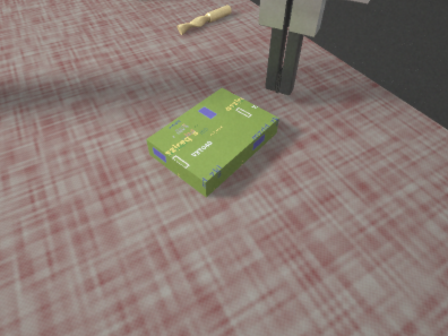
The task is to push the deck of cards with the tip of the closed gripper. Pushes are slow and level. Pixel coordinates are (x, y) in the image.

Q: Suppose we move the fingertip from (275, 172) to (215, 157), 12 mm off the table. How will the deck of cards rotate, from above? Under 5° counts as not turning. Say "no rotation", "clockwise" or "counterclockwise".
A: clockwise

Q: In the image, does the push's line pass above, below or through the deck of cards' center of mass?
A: Below it

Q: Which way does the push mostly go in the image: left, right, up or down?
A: left
